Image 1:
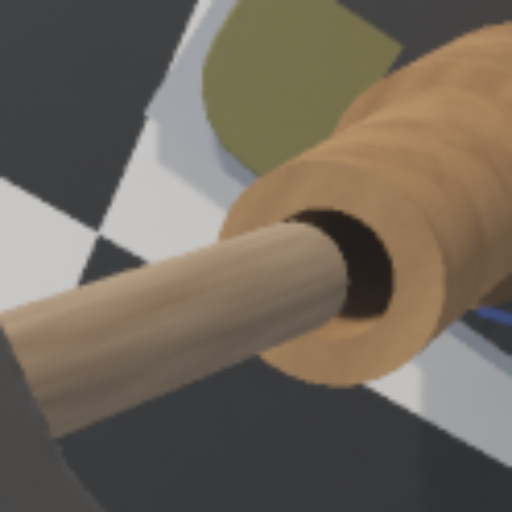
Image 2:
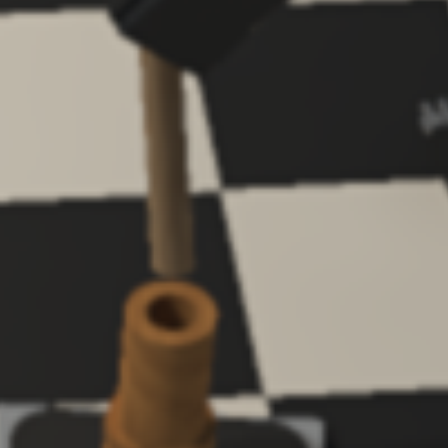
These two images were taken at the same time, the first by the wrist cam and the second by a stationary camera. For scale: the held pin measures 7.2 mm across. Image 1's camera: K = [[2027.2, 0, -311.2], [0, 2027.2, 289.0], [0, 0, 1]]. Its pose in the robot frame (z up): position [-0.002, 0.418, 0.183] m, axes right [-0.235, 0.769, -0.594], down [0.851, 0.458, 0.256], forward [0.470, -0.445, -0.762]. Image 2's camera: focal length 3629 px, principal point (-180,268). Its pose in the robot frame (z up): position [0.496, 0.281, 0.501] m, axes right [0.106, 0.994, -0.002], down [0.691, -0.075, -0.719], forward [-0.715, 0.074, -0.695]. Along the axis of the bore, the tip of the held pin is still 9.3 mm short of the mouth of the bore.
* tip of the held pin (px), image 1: (293,277)
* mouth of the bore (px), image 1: (325,274)
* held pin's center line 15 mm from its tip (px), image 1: (181,318)
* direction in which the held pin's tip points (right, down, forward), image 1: [0.66, -0.16, 0.74]
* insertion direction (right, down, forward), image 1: [0.59, -0.26, 0.76]
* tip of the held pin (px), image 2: (173,264)
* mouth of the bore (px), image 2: (171,312)
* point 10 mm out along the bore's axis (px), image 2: (174,271)
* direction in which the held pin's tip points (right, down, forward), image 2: [0.11, 0.74, 0.66]
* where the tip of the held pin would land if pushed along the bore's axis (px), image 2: (169,302)
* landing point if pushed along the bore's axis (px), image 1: (344,242)
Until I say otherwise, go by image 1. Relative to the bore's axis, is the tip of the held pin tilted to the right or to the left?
right
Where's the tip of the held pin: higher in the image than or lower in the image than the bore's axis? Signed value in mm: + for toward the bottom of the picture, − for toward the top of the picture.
-2
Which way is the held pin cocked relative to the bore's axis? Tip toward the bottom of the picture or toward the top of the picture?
down
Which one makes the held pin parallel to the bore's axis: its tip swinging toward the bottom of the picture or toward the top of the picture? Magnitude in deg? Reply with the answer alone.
up, 5°
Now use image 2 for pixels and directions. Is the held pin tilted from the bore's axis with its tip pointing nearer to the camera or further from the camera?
nearer
